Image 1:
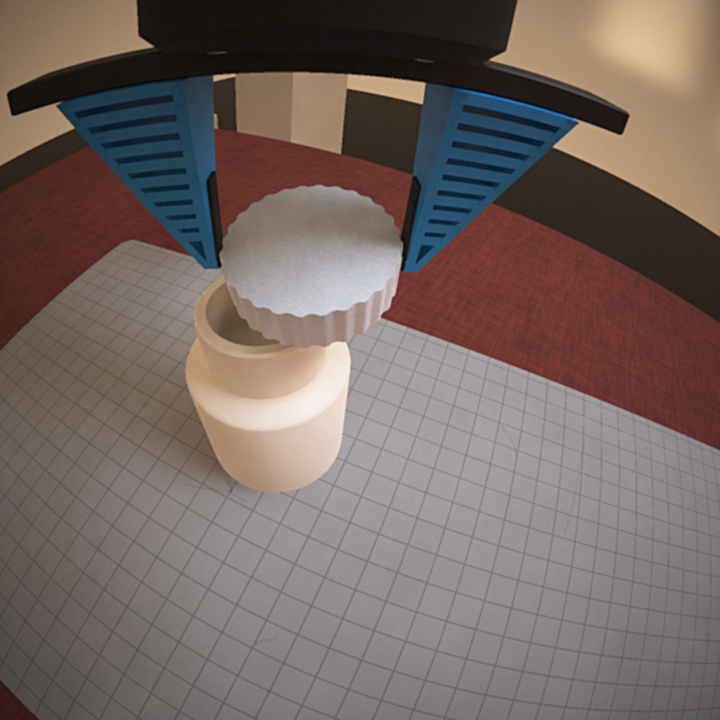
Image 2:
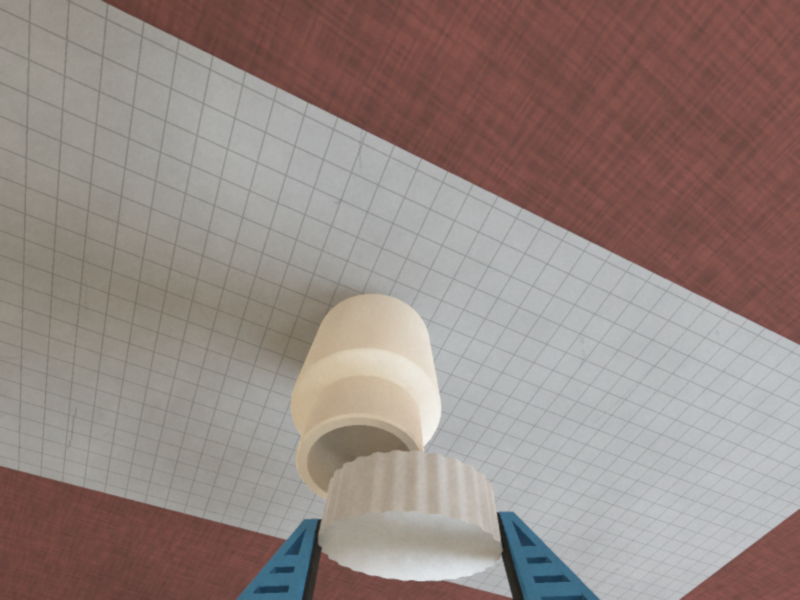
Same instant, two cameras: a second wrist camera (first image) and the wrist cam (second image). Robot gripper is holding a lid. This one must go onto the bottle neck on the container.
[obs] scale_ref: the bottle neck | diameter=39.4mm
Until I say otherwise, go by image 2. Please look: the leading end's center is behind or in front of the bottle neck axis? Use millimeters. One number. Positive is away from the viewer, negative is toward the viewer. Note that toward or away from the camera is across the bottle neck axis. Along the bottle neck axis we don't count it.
-1.4
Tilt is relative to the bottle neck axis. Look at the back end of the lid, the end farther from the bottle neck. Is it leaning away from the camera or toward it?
Away
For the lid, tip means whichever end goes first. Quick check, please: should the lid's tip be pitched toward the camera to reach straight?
No
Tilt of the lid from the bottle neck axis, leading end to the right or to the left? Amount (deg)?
3° right
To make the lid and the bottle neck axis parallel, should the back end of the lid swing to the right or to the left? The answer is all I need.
right
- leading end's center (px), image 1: [313, 275]
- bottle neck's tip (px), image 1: [261, 304]
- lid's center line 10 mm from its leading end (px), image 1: [311, 249]
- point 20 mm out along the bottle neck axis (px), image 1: [255, 245]
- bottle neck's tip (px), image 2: [360, 466]
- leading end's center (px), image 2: [410, 494]
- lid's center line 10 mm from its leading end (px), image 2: [409, 536]
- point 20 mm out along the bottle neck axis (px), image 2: [353, 533]
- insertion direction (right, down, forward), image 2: [-0.01, -0.40, 0.92]
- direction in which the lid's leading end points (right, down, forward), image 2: [0.05, -0.59, 0.80]
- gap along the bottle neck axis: 10.3 mm
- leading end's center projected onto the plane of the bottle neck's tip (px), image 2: [408, 463]
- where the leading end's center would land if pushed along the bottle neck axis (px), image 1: [312, 304]
